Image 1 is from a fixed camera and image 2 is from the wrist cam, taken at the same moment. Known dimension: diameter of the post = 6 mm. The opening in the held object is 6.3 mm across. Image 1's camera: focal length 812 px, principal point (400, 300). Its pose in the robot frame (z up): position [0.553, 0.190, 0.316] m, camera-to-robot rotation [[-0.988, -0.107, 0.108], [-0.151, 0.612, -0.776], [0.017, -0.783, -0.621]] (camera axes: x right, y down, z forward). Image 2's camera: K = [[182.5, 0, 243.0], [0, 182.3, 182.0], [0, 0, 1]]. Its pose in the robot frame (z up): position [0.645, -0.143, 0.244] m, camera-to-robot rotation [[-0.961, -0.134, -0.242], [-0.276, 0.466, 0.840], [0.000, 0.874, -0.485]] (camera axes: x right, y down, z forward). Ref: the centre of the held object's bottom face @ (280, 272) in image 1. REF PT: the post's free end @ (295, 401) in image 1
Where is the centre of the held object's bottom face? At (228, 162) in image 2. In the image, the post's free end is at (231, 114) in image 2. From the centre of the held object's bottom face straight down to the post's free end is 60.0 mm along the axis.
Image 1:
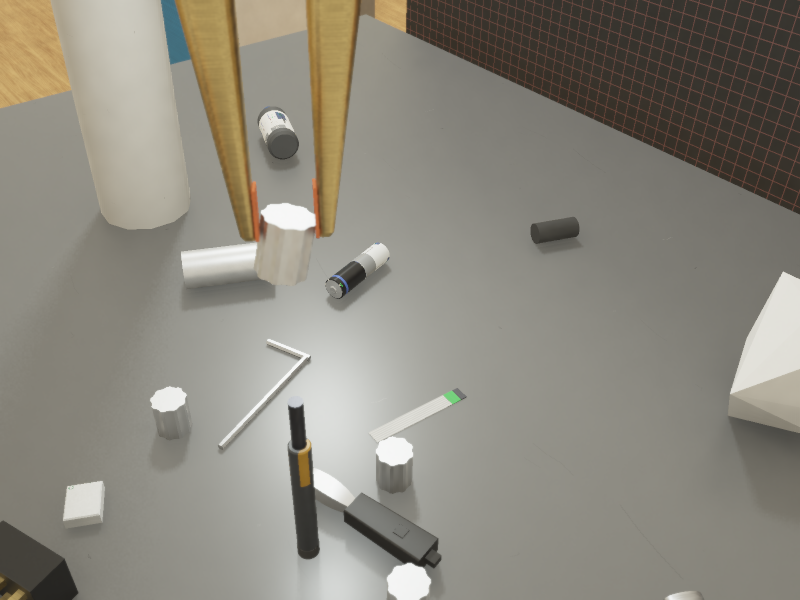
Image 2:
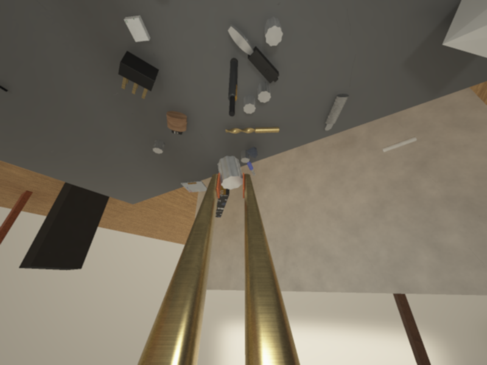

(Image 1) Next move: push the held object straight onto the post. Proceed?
No. Swing the held object's rear end 12° left and 5° to the near side, pivoting on its leading end. Move the held object 1 mm right and 1 mm to the near side. Then guide it straight on.
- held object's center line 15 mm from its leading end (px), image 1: (286, 232)
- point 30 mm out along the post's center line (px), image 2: (230, 136)
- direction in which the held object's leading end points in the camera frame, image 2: [-0.20, -0.81, 0.55]
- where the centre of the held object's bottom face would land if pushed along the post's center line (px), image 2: (230, 113)
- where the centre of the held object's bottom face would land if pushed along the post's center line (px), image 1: (292, 400)
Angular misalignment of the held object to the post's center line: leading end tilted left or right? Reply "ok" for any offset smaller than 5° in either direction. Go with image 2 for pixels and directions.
left
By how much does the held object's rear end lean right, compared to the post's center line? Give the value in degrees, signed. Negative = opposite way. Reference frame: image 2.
11
